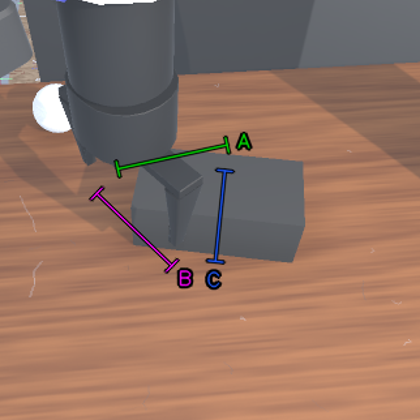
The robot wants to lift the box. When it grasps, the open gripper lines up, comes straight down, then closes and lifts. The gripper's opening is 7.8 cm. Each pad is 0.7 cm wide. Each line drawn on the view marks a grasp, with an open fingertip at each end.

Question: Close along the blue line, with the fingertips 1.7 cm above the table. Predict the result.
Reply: It's held firmly, and lifts cleanly.
